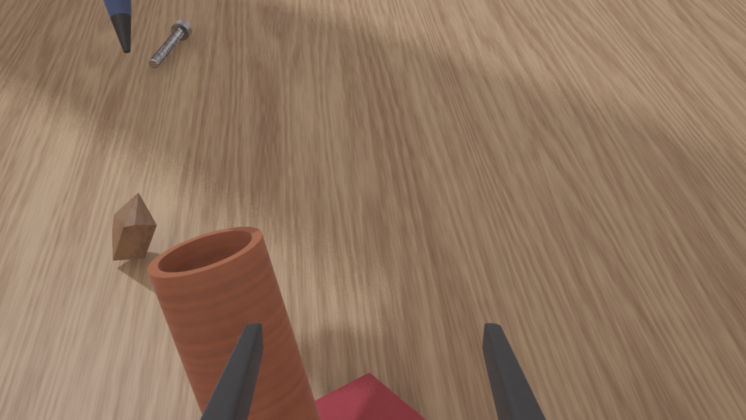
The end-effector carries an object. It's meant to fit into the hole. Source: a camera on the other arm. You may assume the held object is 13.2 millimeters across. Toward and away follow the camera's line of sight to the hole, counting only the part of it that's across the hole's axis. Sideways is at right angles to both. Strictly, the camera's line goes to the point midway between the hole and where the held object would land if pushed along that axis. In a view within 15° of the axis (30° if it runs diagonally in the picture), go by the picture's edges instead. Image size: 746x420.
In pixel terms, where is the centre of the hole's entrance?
[205, 250]

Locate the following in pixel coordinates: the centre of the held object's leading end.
[127, 51]

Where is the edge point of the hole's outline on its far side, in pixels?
[200, 237]

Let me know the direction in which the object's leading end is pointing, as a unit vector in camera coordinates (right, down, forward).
[0.23, 0.96, -0.15]

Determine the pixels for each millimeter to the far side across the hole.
1.4

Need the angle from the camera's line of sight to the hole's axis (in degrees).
73 deg

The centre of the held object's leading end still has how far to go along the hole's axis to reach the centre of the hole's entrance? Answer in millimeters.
42.2 mm

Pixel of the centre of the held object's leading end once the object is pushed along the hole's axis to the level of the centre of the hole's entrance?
[195, 246]

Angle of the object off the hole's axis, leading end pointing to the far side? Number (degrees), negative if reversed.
-26

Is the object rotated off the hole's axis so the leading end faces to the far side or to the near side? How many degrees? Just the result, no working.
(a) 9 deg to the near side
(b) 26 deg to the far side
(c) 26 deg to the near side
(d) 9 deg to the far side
c

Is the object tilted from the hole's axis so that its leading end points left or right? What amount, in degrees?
left, 8 deg

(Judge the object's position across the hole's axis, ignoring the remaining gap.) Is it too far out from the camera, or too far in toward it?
Too far out from the camera, 4.8 mm.

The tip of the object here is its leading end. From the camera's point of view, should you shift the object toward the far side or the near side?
The near side

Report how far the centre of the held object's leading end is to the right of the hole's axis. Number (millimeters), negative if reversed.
-1.7

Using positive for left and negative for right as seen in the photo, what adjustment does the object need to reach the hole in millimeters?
-1.7 mm
